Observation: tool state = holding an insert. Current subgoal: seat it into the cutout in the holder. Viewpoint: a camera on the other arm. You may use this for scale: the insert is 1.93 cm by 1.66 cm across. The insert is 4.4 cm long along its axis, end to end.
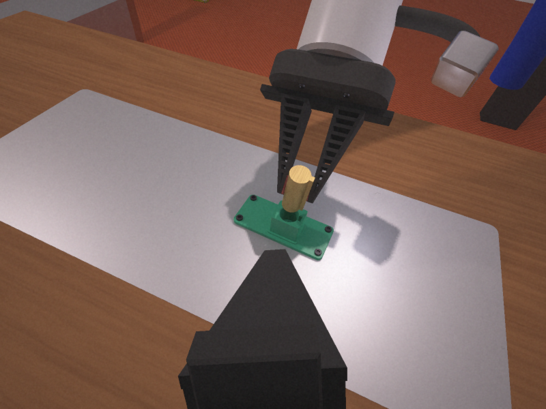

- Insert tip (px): (291, 204)
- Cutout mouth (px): (289, 213)
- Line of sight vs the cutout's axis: 38°
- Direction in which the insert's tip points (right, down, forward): [-0.09, 0.50, 0.86]
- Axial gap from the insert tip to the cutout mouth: 14 mm
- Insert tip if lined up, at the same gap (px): (291, 204)
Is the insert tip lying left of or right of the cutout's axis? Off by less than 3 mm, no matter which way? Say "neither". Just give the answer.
neither
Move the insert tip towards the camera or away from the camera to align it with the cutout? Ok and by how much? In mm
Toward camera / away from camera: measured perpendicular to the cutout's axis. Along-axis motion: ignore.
0 mm
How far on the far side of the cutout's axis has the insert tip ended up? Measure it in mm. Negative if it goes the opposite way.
0
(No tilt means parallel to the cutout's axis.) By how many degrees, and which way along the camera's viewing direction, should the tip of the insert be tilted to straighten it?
8° toward the camera
